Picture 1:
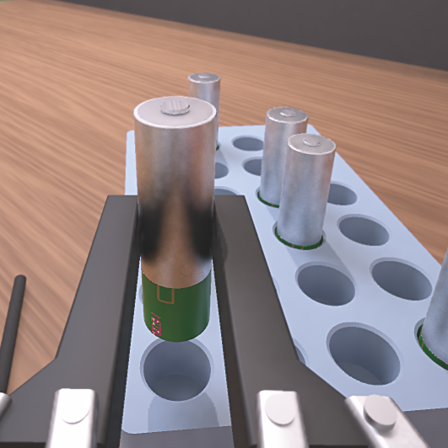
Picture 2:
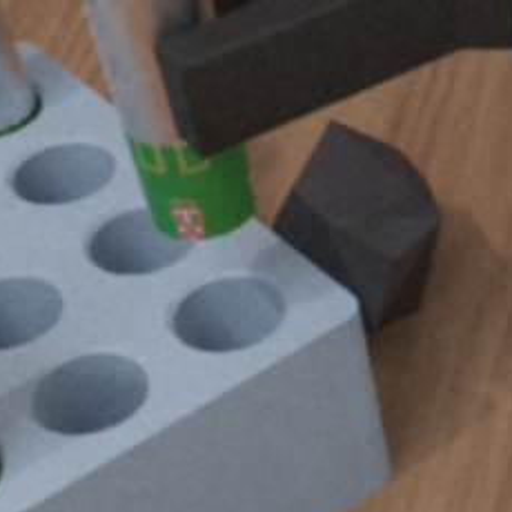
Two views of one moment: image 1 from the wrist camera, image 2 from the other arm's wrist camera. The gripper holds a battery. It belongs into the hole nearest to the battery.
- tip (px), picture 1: (176, 314)
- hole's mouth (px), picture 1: (177, 365)
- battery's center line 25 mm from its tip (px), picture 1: (176, 251)
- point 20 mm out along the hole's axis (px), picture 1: (176, 323)
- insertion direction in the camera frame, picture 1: [0.01, 0.91, 0.41]
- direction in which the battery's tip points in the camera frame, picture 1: [0.01, 0.91, 0.41]
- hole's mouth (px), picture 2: (228, 309)
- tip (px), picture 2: (204, 207)
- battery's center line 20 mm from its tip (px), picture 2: (179, 116)
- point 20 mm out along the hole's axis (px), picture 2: (205, 230)
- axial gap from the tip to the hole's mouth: 0.0250 m
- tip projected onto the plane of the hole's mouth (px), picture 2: (232, 308)
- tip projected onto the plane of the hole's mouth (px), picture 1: (176, 368)
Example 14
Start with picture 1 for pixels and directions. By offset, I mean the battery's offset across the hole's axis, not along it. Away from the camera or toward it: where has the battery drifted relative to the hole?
Toward it
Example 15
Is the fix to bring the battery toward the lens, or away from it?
Away from the lens, 1.0 mm.
